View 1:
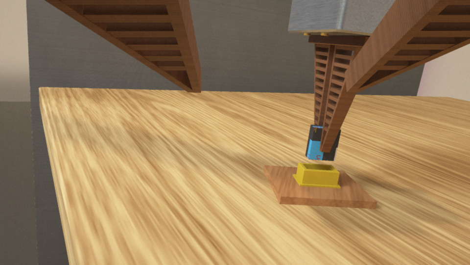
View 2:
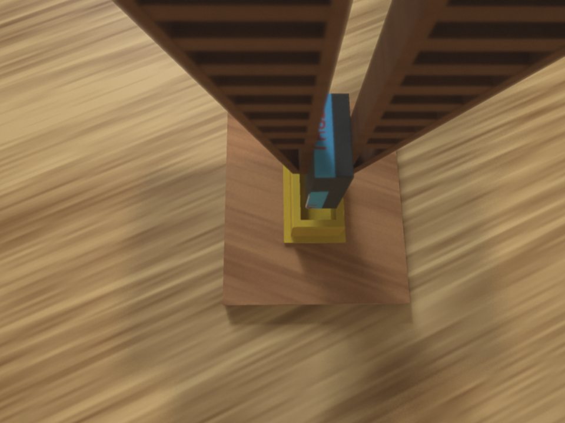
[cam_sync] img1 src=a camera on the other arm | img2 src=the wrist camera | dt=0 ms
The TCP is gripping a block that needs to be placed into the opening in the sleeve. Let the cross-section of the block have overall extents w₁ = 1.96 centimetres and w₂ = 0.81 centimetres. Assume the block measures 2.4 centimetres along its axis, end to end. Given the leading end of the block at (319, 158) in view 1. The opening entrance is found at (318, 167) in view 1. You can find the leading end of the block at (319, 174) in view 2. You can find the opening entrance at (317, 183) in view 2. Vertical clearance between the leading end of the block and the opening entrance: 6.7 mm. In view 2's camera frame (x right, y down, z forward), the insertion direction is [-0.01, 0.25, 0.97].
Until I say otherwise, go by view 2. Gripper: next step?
It's lined up and straight, so guide it straight in.
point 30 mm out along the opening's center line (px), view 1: (326, 127)
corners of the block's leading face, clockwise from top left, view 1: (305, 155), (330, 157), (334, 161), (308, 159)
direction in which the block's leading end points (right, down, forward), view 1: [-0.11, 0.96, 0.26]
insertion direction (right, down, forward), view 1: [-0.11, 0.96, 0.26]
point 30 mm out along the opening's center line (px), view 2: (332, 135)
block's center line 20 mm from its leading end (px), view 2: (330, 141)
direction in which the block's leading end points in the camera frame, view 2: [-0.01, 0.25, 0.97]
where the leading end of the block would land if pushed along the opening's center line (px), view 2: (317, 182)
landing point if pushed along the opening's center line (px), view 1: (318, 167)
